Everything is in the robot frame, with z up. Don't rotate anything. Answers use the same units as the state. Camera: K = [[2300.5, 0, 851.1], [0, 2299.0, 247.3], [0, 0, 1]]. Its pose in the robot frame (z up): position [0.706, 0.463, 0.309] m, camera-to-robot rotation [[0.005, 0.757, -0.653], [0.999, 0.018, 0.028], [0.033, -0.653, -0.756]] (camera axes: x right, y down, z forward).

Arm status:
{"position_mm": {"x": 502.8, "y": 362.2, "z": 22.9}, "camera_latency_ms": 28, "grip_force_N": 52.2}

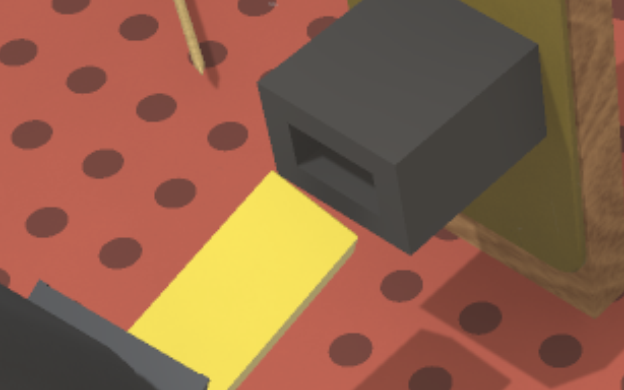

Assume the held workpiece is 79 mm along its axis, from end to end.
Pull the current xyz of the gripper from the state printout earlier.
{"x": 502.8, "y": 362.2, "z": 22.9}
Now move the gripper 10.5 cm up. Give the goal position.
{"x": 502.8, "y": 362.2, "z": 127.9}
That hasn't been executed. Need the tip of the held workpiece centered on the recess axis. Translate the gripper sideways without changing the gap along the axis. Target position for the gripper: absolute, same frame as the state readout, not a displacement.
{"x": 503.9, "y": 363.7, "z": 30.1}
